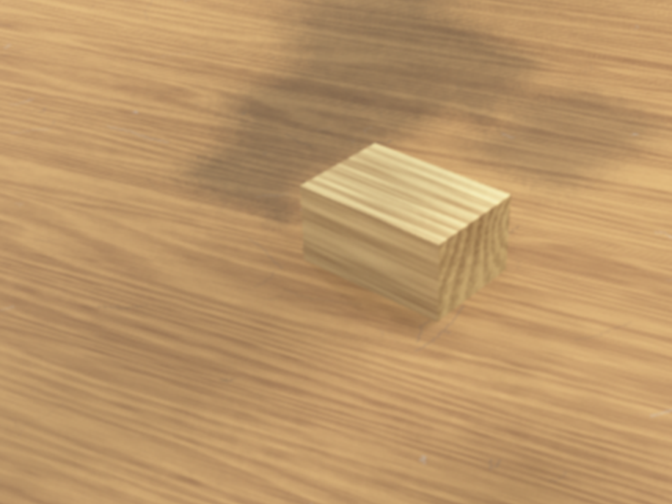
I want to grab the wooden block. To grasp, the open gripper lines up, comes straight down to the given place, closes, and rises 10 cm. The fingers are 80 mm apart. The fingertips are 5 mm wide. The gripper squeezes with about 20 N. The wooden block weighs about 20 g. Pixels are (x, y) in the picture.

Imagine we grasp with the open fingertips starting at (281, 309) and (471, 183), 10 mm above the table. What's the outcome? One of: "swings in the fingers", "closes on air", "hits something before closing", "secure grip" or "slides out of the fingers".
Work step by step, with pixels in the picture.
Way in: clear.
The fingers overlap it by 14 mm from their tips.
Width at the pads: 30 mm
Once gripped, the pads press on it head-on.
Weight: about 20 g
Center of mass: (404, 228), 2 mm horizontally from the middle of where it's gripped
The pads can hold that.
Answer: secure grip
